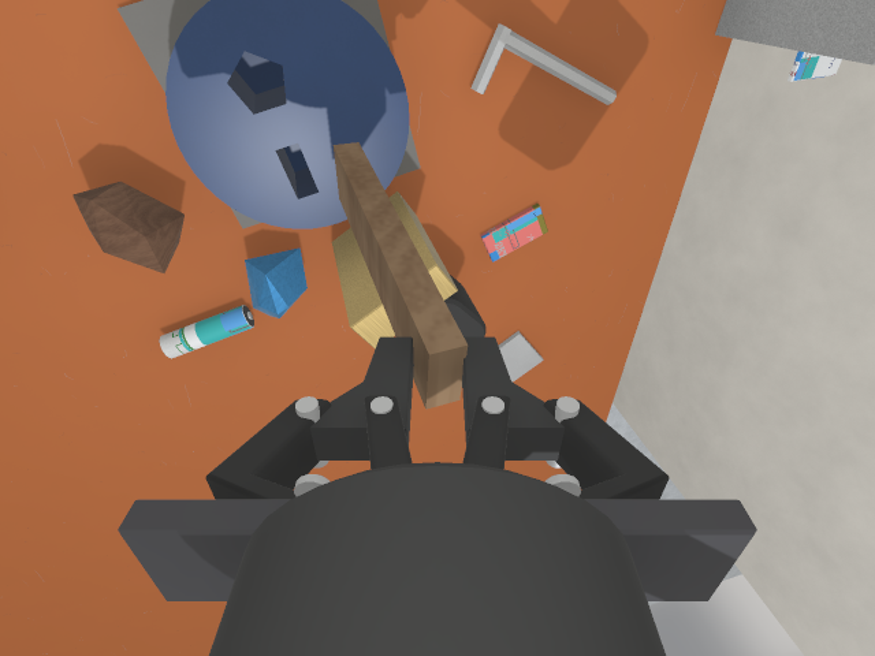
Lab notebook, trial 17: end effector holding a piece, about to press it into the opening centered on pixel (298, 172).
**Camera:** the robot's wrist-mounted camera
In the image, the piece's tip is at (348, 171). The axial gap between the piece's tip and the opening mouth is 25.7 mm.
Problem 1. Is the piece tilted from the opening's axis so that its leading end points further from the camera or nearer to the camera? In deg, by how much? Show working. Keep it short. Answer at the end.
If it were straight, the piece would be seen about 20° from end-on
It's seen about 30° from end-on
Its back end leans 30 - 20 = 10° further from the camera, so its leading end points nearer to the camera
=> nearer, 10°
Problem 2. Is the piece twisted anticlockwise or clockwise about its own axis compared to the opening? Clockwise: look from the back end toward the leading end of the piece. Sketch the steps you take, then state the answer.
Across its leading end, its midline runs from (336, 173) to (360, 169)
Matched to the opening, that would run from (336, 175) to (360, 167)
So it's rolled about 14° clockwise
=> clockwise
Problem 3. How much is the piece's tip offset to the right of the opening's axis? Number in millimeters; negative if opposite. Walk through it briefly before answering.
Leading end at (348, 171), opening at (298, 172)
Gap along the axis ≈ 25.7 mm
Pushed straight in, it lands at (341, 150)
Its miss has a component of 47.0 px to the right
Scale that way ≈ 2.38 px/mm
Offset = 47.0 / 2.38 = 19.7 mm
=> 19.7
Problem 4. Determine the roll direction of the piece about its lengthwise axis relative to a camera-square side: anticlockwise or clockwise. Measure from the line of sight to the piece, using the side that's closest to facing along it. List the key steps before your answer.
Across its leading end, its midline runs from (336, 173) to (360, 169)
Square to the camera, that would run from (337, 176) to (359, 166)
So it's rolled about 18° clockwise
=> clockwise
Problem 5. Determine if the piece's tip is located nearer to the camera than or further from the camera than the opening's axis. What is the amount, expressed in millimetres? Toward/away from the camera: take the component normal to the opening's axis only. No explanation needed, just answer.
nearer, 6.1 mm
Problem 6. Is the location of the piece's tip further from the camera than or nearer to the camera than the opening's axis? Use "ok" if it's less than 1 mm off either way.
nearer
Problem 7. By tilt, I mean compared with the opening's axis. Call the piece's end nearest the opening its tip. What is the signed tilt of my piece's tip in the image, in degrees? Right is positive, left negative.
-4°
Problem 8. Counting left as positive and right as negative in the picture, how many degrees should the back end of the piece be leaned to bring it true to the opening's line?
4°
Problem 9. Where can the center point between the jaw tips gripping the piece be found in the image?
(437, 352)
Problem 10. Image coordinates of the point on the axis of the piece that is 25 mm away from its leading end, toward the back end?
(364, 205)
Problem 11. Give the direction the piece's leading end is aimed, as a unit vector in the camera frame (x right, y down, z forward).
[-0.35, -0.70, 0.63]
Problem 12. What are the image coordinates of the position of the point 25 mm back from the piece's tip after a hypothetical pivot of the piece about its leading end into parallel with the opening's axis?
(357, 196)
